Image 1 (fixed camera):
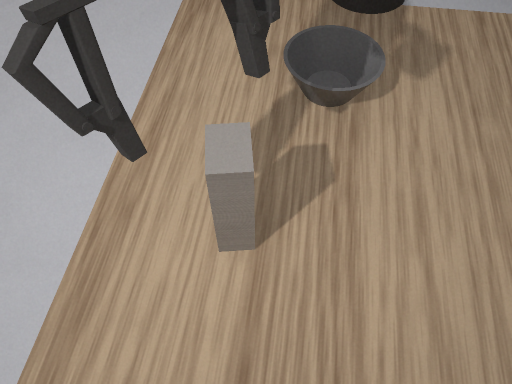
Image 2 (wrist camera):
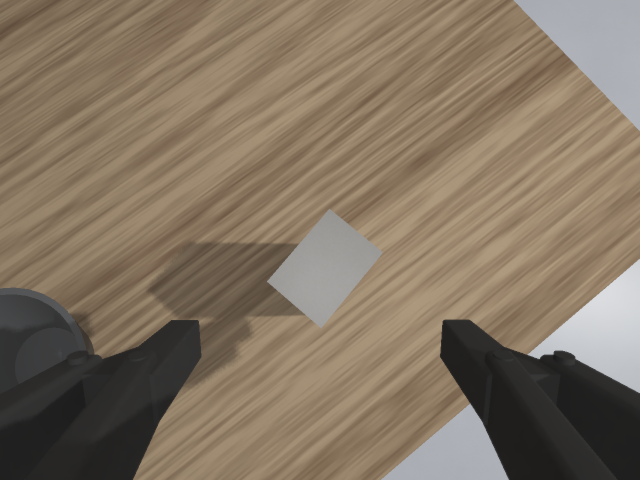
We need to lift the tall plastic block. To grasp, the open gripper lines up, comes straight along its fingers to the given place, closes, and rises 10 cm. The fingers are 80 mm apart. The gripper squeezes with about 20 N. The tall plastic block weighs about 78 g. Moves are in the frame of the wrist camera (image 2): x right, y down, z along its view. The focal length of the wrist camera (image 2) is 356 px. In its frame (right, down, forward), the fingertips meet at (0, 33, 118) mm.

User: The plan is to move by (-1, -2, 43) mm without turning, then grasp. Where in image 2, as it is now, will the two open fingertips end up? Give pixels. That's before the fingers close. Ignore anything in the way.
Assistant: (230, 307) and (407, 307)

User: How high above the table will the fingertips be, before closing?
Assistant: 60 mm

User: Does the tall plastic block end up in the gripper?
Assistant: No.
